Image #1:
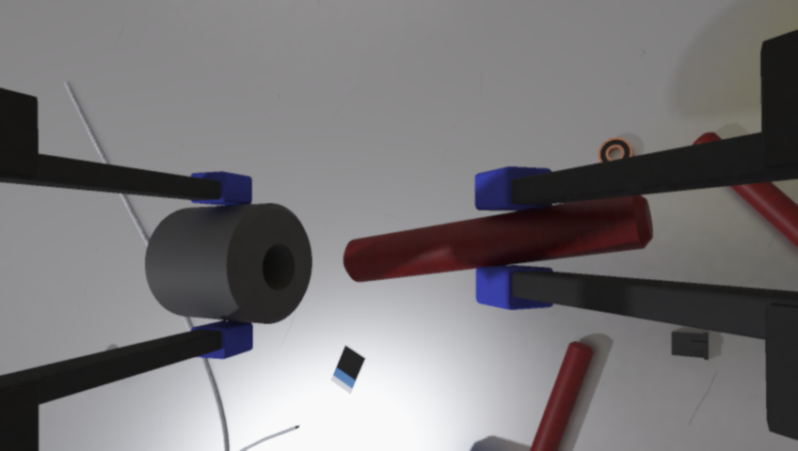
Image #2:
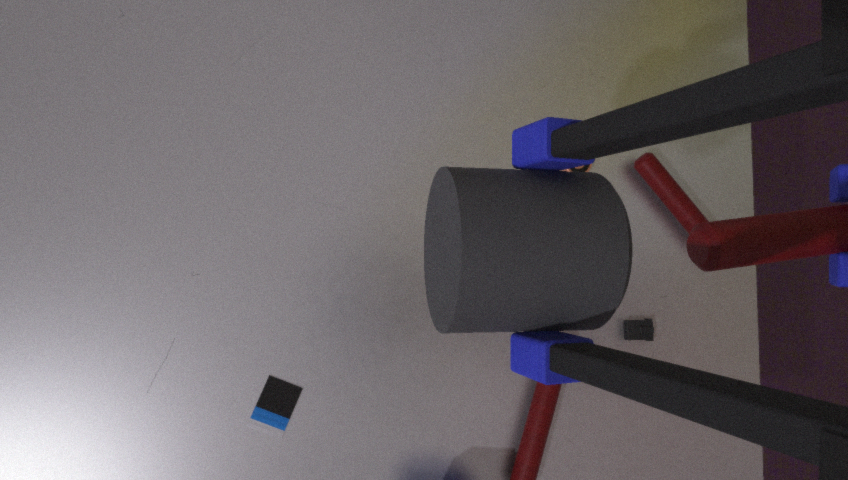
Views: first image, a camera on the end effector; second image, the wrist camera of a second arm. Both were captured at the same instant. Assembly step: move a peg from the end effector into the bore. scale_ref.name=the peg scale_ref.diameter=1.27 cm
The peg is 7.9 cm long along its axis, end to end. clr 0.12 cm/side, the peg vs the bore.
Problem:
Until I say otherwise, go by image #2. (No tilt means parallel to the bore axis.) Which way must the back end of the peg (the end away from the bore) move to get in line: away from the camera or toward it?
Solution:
Away from the camera
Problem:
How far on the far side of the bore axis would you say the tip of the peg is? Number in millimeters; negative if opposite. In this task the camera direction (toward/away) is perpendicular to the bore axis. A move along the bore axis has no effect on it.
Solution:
-0.9
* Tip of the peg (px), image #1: (352,261)
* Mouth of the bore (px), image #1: (279,267)
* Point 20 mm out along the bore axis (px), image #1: (330,268)
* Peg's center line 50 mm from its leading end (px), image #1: (517,237)
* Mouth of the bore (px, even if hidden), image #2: (592,256)
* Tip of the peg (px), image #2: (697,248)
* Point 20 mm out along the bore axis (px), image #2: (664,256)
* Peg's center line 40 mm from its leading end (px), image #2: (831,230)
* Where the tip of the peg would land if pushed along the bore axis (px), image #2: (594,247)
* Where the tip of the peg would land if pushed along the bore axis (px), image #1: (277,260)
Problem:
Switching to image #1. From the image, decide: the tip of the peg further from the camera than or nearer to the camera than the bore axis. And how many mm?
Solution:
Nearer, 1.0 mm
